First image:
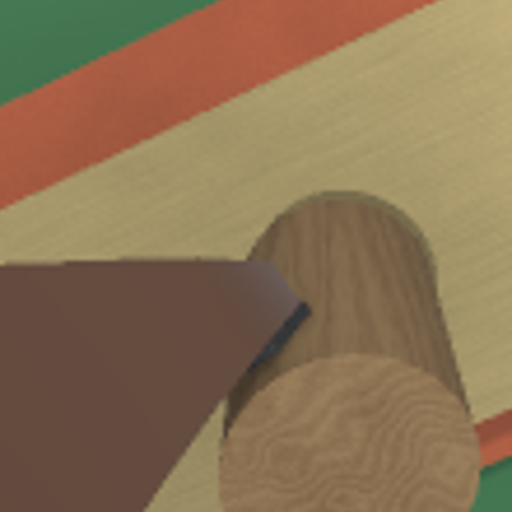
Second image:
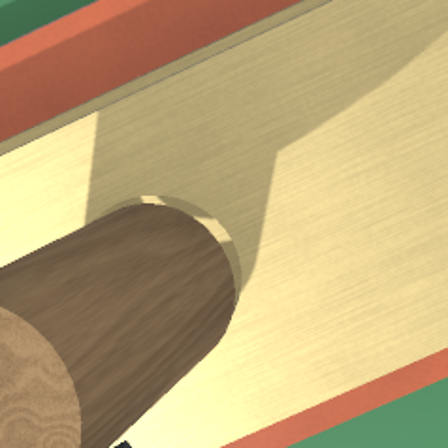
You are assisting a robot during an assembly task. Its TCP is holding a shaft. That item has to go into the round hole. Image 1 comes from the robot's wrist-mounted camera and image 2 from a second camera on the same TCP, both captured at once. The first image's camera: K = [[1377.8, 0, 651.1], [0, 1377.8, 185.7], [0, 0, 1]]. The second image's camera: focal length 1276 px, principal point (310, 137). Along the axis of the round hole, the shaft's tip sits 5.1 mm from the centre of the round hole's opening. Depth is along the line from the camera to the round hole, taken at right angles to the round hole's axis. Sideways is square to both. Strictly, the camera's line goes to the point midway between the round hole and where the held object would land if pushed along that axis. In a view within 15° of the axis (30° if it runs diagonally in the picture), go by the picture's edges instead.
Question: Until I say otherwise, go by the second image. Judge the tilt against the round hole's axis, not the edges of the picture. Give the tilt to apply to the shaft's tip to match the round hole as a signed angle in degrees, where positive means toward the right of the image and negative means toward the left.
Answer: -14.4°
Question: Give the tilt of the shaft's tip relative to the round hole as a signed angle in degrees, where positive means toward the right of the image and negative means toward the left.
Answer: +14.4°
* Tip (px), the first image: (337, 290)
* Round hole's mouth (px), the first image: (345, 280)
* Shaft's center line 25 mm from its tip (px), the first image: (343, 359)
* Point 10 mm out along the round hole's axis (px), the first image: (329, 300)
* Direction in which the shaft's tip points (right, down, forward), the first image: [-0.24, -0.27, 0.93]
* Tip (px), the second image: (152, 287)
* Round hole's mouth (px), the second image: (156, 277)
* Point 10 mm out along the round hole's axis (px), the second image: (148, 298)
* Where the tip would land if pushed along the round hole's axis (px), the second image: (156, 277)
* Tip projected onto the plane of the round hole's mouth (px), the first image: (345, 280)
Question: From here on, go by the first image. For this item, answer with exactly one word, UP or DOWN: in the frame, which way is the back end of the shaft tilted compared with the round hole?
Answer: DOWN
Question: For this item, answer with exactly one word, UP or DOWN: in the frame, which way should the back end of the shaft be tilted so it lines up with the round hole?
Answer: UP
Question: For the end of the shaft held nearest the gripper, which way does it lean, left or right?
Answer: right
